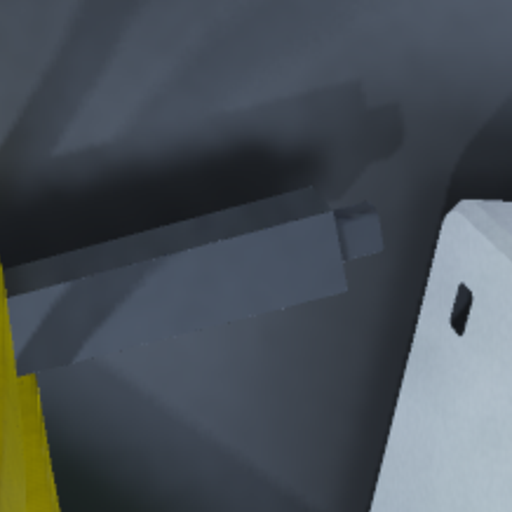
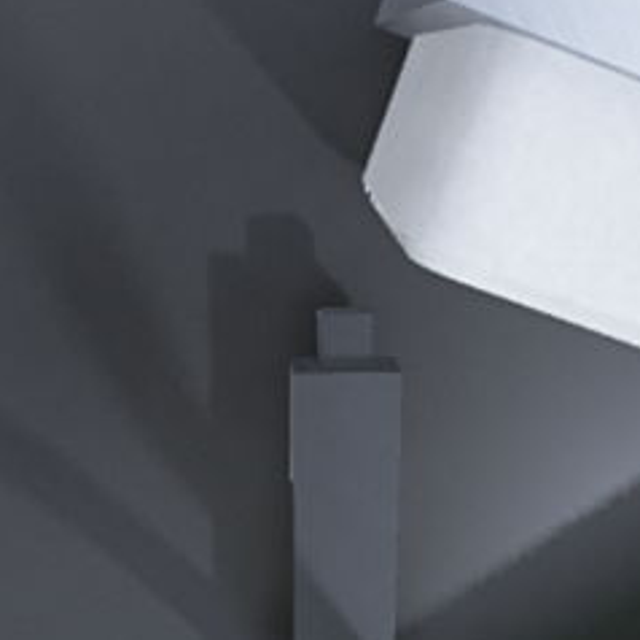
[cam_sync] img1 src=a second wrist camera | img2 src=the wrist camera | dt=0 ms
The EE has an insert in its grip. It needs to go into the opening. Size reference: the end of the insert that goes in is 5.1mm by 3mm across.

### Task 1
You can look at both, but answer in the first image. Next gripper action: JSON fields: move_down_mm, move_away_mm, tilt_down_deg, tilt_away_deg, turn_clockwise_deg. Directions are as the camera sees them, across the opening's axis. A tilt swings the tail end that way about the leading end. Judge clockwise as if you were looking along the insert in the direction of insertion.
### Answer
{"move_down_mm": 8.1, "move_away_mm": 0.8, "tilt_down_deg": -19, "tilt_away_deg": -8, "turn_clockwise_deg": 0}

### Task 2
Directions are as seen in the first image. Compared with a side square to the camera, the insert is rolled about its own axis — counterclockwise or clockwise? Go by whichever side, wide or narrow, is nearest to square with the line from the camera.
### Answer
clockwise
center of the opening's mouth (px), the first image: (461, 309)
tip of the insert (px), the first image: (375, 225)
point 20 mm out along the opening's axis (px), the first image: (267, 298)
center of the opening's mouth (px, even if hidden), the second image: (472, 243)
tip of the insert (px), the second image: (346, 311)
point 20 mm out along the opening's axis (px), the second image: (384, 458)
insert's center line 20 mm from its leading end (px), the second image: (343, 524)
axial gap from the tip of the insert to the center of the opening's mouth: 9 mm
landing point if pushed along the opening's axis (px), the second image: (384, 207)
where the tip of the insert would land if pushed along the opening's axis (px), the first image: (465, 231)
